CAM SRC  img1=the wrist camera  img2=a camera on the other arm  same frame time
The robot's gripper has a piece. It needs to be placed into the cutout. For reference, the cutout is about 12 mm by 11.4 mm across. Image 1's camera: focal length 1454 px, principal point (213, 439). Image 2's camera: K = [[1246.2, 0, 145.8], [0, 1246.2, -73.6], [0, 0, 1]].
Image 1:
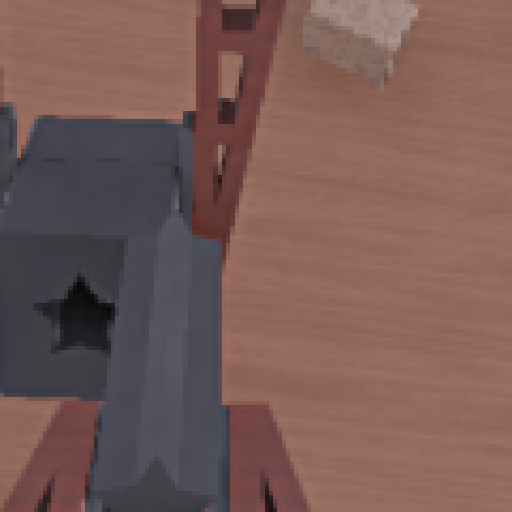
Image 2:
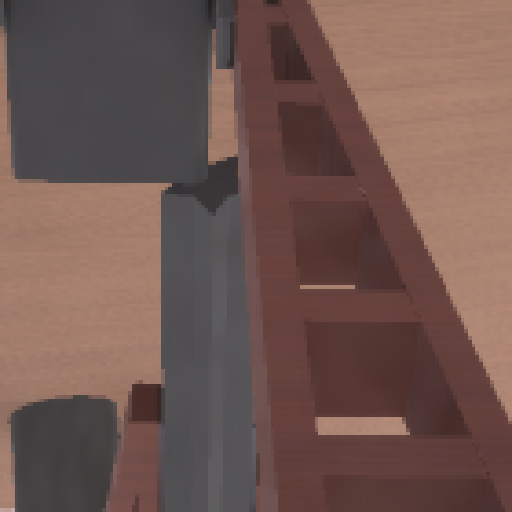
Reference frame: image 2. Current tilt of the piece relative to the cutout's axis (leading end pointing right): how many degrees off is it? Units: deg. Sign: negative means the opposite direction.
-1

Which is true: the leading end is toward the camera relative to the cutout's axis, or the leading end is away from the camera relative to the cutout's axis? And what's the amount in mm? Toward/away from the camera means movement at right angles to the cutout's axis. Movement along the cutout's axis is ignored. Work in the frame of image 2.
10 mm toward

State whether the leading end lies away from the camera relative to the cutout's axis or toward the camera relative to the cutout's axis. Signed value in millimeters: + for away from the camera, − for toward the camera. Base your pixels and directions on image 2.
-10

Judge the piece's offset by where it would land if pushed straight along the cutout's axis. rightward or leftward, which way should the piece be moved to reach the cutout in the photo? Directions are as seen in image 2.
leftward

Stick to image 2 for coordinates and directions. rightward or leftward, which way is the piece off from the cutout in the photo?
rightward

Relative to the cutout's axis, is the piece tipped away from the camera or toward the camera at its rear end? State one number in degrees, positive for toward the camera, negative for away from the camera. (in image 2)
0
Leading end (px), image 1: (174, 253)
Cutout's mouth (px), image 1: (82, 320)
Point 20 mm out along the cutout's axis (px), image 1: (64, 400)
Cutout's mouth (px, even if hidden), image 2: (113, 122)
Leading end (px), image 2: (209, 181)
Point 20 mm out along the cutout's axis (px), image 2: (114, 248)
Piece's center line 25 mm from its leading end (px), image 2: (207, 342)
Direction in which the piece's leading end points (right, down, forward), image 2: [-0.01, -0.90, -0.44]
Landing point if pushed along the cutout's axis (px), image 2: (210, 175)
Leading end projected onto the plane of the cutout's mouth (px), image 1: (174, 250)

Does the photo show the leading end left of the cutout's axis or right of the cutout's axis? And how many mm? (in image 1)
10 mm right
